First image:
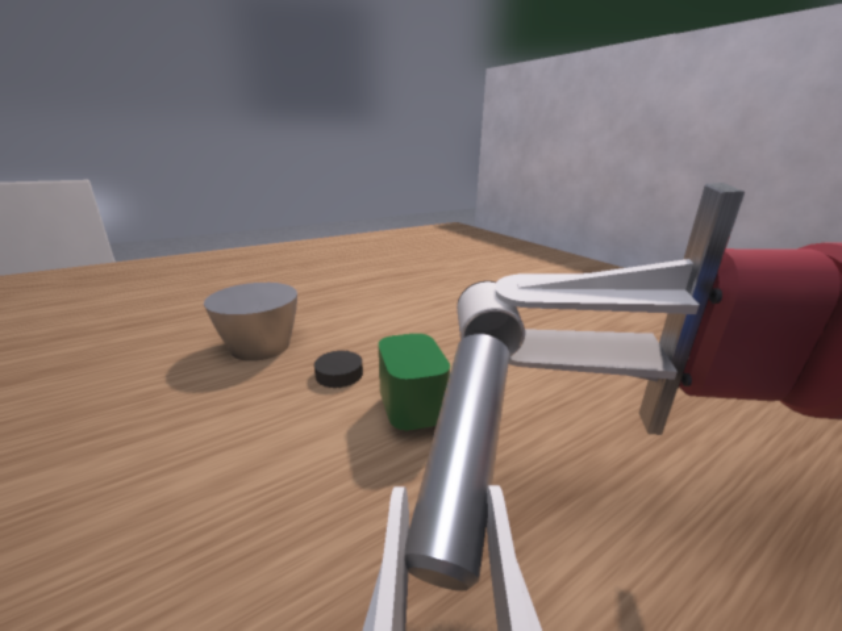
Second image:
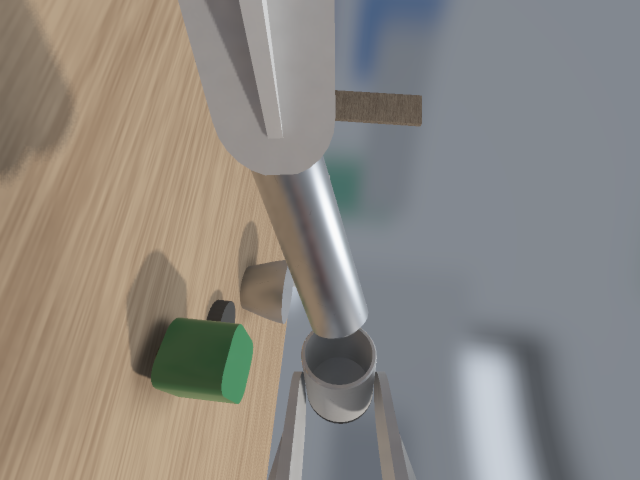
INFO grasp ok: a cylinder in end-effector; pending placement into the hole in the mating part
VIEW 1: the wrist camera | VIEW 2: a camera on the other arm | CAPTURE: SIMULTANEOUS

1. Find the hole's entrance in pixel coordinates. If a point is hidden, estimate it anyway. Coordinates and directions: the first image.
(492, 336)

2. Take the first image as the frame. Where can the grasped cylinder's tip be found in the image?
(483, 348)

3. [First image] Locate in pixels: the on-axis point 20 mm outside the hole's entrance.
(501, 370)

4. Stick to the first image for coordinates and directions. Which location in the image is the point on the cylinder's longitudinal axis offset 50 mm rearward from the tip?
(455, 492)

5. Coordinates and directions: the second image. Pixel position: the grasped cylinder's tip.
(341, 322)

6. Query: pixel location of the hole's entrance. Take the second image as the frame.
(338, 351)

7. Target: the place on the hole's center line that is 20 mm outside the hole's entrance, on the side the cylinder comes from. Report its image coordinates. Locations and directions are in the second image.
(337, 310)

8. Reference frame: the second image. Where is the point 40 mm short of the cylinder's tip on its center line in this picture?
(300, 200)

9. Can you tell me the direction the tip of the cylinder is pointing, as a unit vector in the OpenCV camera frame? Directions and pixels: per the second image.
[0.29, 0.89, 0.36]

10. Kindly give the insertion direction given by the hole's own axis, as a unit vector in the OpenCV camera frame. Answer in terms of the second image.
[0.05, 0.79, 0.61]

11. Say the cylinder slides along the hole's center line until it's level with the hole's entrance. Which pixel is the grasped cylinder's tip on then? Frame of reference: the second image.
(341, 339)

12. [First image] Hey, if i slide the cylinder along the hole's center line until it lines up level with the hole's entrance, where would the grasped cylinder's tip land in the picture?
(480, 334)

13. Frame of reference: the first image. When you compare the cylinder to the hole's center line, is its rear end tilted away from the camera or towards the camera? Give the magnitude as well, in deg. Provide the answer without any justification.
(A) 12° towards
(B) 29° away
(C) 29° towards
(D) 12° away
D

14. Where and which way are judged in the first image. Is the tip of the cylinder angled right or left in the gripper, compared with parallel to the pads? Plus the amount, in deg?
right, 14°

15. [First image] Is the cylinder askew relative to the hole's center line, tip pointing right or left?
right

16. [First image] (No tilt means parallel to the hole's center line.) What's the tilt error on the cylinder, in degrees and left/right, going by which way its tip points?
17° right

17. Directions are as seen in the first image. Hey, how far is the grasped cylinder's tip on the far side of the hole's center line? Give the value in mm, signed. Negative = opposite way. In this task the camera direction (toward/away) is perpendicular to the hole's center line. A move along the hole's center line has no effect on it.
-1.9

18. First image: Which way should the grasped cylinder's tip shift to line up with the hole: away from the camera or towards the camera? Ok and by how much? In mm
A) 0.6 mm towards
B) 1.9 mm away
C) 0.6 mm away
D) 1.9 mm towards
B

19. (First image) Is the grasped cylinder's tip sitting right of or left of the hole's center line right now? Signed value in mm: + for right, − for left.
-4.0
